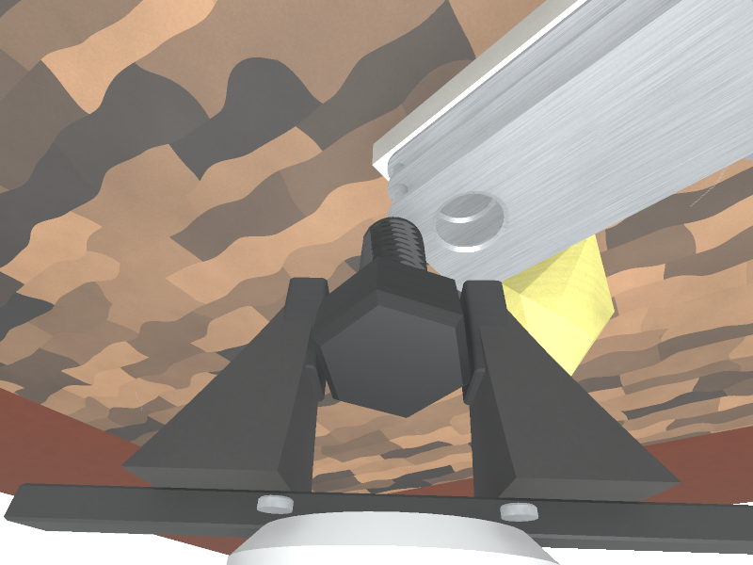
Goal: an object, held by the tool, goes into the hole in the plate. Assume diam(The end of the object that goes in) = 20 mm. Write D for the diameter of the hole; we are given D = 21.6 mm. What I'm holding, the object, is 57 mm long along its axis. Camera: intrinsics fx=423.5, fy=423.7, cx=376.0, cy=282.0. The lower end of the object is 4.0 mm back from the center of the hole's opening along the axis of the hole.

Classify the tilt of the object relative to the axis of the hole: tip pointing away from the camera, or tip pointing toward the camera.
away

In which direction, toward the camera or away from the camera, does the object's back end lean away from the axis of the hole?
toward

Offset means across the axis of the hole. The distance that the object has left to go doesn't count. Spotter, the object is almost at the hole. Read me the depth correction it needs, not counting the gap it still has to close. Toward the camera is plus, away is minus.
+0.8 mm

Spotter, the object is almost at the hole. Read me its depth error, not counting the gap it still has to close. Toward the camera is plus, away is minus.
-0.8 mm

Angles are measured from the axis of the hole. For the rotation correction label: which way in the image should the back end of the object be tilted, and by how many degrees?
Left, 2°

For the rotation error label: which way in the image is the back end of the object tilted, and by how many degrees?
Right, 2°

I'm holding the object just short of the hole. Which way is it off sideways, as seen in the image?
Left.

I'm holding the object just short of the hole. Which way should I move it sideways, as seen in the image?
Right.
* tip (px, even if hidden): [393, 243]
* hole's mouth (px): [469, 223]
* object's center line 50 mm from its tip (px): [393, 343]
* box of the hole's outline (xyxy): [436, 195, 504, 248]
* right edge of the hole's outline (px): [504, 219]
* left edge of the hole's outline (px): [436, 228]
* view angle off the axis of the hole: 40 deg
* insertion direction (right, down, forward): [0.02, -0.72, 0.69]
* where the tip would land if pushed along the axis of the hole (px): [393, 235]
